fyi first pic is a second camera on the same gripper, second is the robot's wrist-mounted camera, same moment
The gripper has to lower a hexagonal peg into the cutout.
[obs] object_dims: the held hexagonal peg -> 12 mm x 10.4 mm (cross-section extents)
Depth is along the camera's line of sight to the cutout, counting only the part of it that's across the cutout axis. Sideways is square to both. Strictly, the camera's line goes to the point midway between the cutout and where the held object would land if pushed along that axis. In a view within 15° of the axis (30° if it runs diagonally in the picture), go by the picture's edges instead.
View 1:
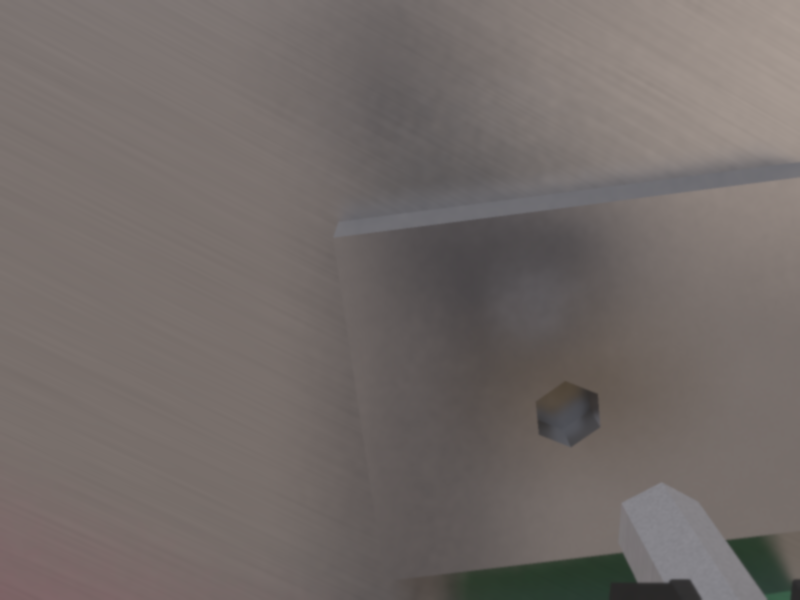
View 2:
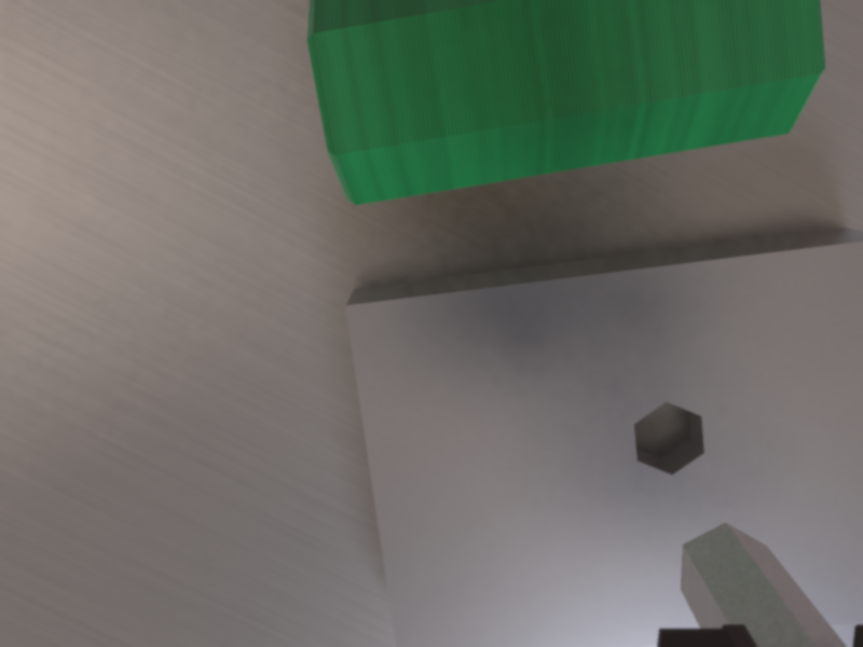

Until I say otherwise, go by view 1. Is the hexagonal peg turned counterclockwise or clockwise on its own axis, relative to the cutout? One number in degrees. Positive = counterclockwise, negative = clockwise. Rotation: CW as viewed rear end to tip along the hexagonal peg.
-7

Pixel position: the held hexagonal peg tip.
[657, 522]

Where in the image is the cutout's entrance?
[568, 414]

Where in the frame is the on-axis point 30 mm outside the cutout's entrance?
[607, 489]

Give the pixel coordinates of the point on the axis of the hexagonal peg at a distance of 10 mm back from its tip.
[683, 564]

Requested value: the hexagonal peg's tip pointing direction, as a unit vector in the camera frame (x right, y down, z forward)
[-0.03, -0.29, 0.96]

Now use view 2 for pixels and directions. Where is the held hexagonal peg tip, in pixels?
[723, 567]

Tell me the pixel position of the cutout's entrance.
[669, 438]

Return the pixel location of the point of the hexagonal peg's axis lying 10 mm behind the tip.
[747, 604]

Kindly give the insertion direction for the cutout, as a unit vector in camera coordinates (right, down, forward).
[0.01, -0.20, 0.98]

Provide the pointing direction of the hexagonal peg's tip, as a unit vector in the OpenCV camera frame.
[0.03, -0.17, 0.98]

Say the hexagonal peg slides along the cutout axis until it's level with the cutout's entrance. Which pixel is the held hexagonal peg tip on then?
[648, 450]

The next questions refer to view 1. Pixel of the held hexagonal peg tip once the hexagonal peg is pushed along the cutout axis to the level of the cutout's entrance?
[587, 403]

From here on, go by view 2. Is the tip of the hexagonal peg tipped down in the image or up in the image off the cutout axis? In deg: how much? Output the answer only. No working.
2 degrees down

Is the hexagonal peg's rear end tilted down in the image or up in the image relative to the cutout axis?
up
